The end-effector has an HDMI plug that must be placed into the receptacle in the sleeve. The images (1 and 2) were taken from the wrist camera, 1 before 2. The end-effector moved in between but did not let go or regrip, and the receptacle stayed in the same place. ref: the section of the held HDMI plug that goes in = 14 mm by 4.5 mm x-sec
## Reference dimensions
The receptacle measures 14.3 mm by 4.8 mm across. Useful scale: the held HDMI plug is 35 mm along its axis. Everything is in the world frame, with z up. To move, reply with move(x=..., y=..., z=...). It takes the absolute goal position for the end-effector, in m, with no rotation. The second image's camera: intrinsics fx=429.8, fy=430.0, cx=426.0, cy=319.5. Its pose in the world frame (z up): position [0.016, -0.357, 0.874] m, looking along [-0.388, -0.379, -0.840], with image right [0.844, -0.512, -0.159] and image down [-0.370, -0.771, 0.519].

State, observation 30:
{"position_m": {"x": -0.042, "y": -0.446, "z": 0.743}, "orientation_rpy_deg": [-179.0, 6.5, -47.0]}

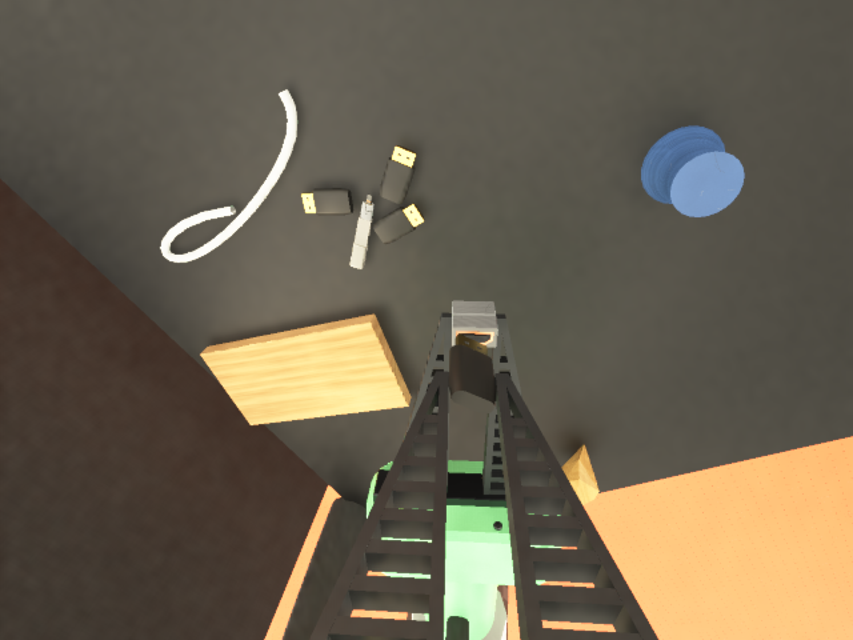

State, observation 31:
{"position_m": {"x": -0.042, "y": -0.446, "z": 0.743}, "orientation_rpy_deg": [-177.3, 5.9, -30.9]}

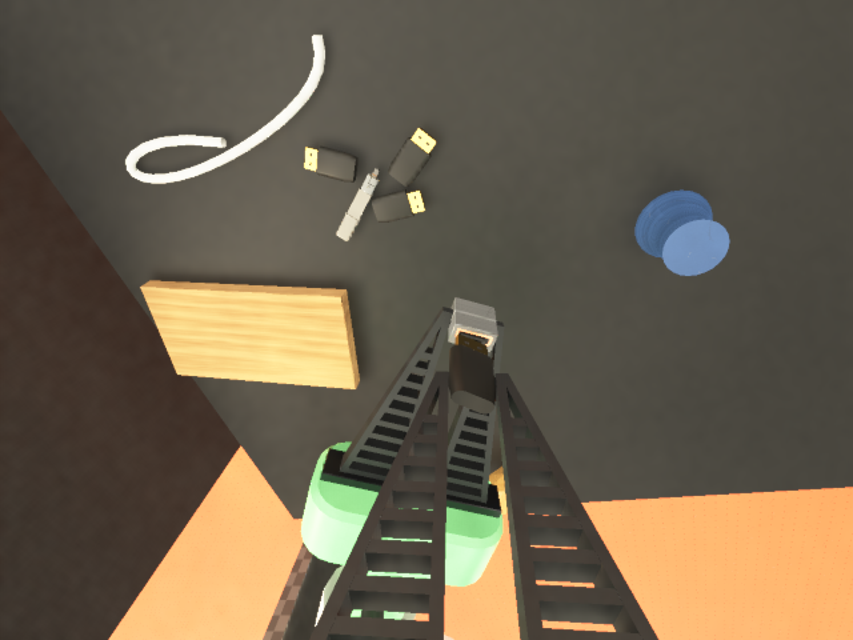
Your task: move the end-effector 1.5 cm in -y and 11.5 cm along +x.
move(x=0.073, y=-0.461, z=0.743)

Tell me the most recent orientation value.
[-177.3, 5.9, -30.9]
